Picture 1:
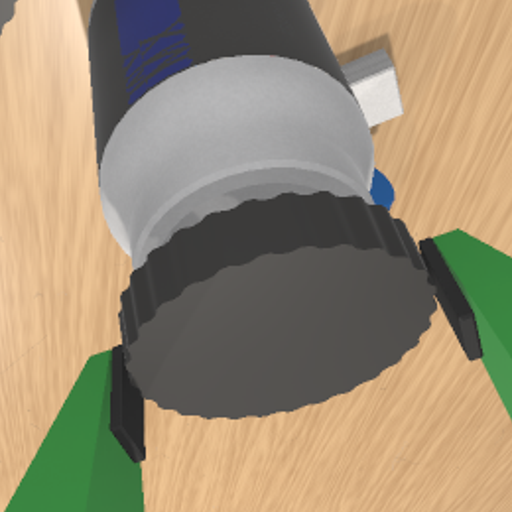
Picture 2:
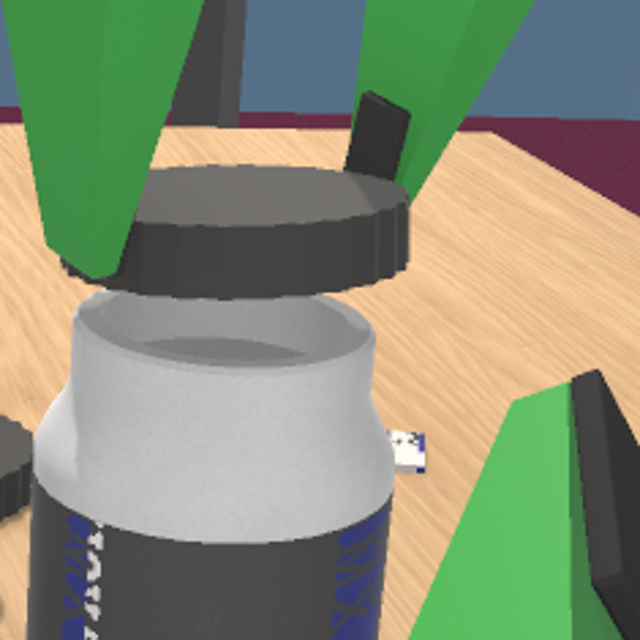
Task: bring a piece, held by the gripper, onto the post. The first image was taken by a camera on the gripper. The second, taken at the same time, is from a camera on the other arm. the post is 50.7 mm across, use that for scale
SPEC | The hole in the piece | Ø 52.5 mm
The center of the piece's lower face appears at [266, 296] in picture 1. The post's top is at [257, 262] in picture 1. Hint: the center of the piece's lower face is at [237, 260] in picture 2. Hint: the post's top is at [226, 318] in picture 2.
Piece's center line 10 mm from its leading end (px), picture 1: [279, 340]
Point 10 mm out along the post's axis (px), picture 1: [267, 299]
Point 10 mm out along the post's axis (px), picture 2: [230, 261]
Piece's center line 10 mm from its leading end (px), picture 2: [236, 200]
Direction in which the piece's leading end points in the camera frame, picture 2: [-0.02, 0.97, 0.24]
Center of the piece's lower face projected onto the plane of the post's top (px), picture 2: [232, 321]
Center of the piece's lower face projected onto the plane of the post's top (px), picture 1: [255, 257]
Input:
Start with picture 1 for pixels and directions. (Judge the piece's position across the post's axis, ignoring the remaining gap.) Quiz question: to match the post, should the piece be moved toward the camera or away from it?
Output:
Away from it
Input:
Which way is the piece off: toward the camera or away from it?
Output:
Toward the camera, 2 mm.
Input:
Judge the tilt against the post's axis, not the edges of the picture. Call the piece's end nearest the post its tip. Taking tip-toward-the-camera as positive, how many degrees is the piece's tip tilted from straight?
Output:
6 degrees
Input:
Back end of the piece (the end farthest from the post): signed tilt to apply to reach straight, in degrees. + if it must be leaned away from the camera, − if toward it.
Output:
-6°
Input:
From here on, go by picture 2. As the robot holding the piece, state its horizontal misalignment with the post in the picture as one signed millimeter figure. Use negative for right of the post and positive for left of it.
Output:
-1 mm
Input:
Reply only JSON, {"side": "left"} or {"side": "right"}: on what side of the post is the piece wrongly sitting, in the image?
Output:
{"side": "right"}
